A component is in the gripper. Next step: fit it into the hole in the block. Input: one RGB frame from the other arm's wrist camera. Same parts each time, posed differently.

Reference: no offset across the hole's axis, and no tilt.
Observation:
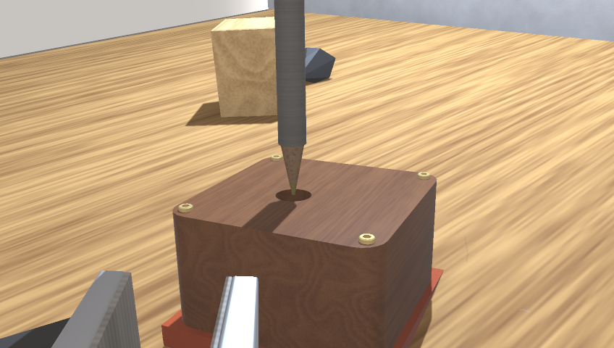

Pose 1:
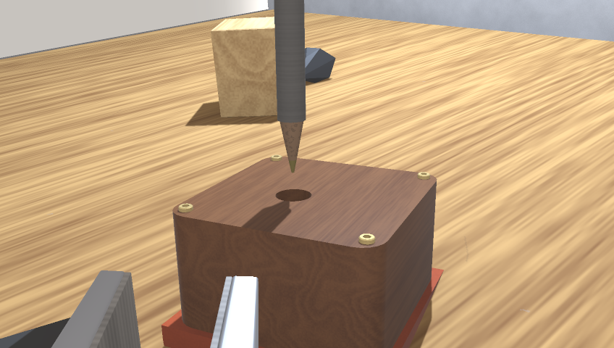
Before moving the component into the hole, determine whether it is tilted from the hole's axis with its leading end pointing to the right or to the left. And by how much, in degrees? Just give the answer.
0°
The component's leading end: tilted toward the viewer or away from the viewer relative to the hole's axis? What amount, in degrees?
0°
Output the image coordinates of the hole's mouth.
[293, 195]

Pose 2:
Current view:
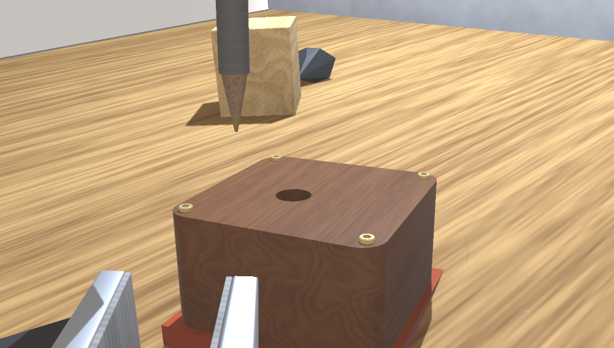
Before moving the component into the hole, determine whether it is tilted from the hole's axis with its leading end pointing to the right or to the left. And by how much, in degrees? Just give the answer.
Left, 1°
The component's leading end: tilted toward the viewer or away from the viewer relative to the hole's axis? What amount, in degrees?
0°
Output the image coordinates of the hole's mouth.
[293, 195]
